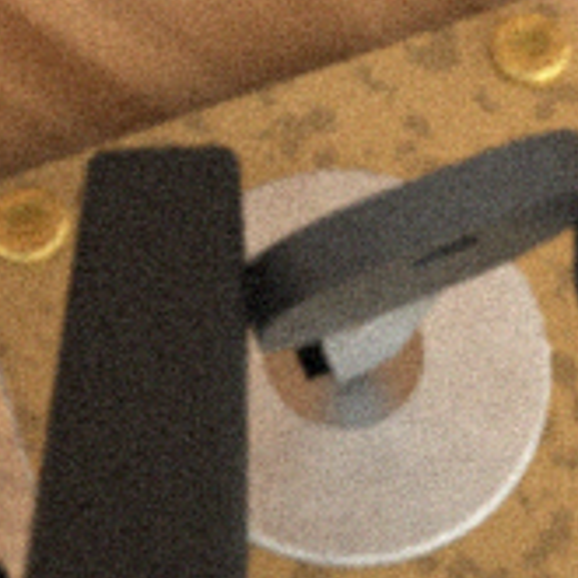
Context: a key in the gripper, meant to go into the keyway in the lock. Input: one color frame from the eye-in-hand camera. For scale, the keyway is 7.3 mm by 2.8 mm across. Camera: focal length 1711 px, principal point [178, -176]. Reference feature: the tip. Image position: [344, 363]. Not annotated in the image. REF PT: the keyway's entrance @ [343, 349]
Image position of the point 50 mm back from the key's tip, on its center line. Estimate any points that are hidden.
[433, 218]
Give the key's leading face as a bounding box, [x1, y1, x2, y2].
[327, 345, 362, 382]
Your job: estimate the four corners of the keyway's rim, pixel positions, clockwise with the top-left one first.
[293, 349], [378, 317], [393, 349], [306, 382]
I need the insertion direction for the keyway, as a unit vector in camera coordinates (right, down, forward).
[0.07, 0.64, 0.77]
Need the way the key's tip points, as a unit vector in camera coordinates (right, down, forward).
[0.00, 0.43, 0.90]
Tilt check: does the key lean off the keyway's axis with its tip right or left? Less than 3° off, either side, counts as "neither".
left
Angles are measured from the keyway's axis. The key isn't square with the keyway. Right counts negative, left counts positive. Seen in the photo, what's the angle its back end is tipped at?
-4.9°
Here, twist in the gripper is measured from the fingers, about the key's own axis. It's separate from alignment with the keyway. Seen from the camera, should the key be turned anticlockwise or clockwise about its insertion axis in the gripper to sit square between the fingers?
Clockwise
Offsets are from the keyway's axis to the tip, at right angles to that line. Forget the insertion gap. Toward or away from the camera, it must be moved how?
Away from the camera
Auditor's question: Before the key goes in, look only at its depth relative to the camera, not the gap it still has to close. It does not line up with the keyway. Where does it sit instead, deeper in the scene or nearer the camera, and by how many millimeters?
Nearer the camera, 1.8 mm
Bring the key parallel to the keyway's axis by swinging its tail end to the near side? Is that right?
no
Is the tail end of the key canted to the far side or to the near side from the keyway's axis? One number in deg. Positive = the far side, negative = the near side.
-14.0
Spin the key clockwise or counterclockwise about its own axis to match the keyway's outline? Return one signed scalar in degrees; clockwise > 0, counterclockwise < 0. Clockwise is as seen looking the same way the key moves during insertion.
+1.0
